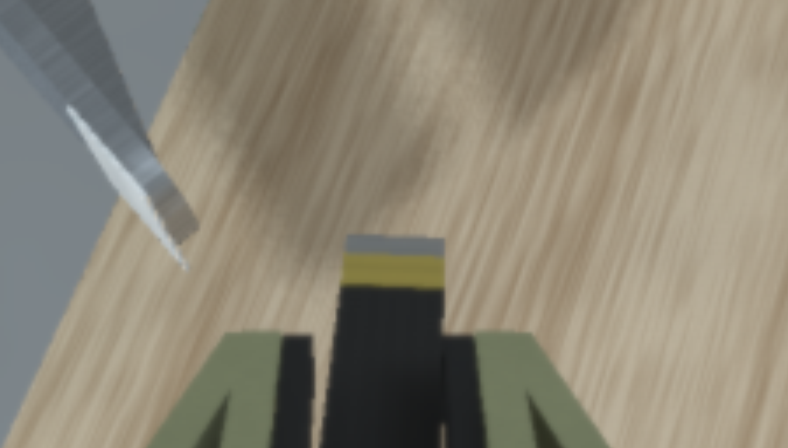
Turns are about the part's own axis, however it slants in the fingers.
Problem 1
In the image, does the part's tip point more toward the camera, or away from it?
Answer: away
